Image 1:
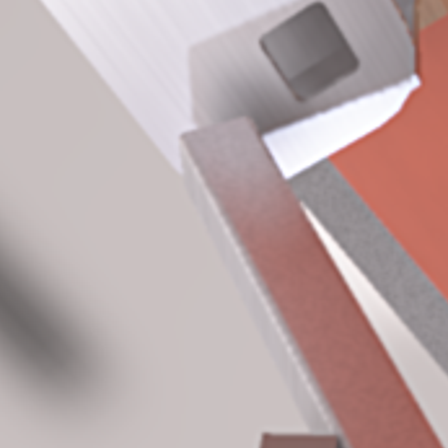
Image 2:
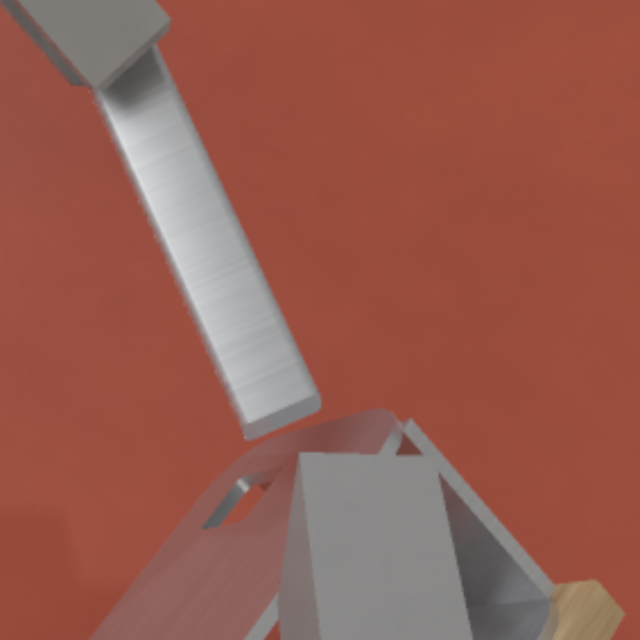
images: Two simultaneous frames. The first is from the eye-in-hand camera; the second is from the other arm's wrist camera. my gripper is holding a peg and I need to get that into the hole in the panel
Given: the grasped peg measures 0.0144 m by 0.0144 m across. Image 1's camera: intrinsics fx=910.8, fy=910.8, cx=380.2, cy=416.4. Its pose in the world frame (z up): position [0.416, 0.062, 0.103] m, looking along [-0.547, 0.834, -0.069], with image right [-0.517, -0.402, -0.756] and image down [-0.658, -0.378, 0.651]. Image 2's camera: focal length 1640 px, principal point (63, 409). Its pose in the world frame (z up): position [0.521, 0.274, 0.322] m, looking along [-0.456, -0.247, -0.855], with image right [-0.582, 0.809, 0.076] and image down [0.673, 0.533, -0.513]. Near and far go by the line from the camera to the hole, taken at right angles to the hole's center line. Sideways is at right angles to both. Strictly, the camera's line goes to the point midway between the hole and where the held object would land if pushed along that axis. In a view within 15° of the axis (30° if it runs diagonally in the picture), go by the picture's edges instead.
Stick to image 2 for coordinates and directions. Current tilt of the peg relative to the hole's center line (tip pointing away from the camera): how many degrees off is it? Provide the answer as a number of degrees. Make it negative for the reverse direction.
-29
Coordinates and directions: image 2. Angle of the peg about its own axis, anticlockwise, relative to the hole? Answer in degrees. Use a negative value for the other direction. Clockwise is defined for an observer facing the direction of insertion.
-32
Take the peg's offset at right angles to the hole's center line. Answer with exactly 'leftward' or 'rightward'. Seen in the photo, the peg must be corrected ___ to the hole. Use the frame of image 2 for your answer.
leftward
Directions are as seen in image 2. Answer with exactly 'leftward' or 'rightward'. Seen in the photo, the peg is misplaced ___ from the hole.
rightward
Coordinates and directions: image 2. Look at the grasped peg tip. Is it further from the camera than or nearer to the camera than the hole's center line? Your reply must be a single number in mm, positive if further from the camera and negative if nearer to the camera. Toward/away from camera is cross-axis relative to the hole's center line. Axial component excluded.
-16.8
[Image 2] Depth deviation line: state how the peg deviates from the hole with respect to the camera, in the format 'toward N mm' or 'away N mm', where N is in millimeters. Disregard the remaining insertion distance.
toward 16.8 mm
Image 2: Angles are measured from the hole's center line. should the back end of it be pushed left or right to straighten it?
left
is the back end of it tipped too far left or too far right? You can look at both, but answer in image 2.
right
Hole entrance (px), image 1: (309, 53)
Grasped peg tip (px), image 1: (218, 154)
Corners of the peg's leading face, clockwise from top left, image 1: (177, 133), (252, 114), (255, 173), (185, 192)
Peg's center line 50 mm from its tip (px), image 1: (327, 354)
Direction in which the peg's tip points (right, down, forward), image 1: [-0.44, -0.78, 0.44]
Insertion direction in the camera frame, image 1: [0.03, -0.65, 0.76]
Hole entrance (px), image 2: (241, 498)
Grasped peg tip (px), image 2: (282, 417)
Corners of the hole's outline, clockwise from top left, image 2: (240, 476), (285, 465), (243, 521), (199, 530)
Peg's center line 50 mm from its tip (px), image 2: (169, 171)
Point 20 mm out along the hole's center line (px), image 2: (171, 420)
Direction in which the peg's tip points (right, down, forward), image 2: [0.37, 0.89, -0.26]
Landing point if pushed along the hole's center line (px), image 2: (325, 466)
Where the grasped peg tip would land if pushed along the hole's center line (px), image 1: (227, 128)
